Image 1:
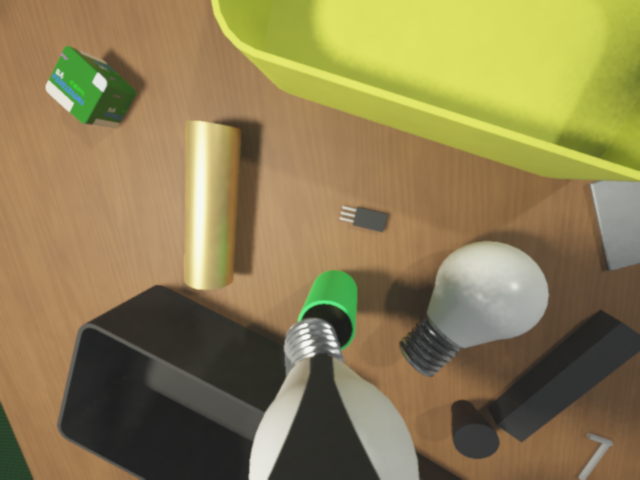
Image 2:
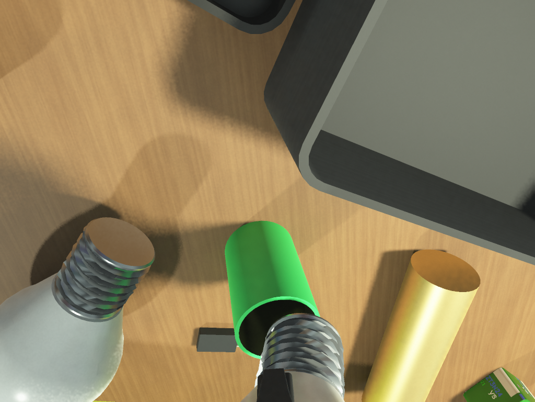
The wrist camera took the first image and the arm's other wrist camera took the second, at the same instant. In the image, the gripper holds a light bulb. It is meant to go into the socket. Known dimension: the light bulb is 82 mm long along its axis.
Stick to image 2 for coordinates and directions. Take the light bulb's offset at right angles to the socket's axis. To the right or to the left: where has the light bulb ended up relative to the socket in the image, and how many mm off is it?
To the right, 7.1 mm
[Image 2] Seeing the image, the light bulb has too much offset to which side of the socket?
The right
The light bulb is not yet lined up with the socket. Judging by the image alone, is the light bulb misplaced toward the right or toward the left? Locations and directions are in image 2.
Toward the right
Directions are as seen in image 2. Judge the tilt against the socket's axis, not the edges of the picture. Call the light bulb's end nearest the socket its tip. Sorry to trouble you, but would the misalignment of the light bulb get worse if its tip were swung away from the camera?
Yes
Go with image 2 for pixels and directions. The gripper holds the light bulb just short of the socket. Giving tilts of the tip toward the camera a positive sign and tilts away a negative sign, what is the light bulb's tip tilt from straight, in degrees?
-11°
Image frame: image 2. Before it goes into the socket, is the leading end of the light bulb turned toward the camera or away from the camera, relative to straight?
away
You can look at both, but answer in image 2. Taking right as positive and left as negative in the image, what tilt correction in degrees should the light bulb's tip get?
-15°
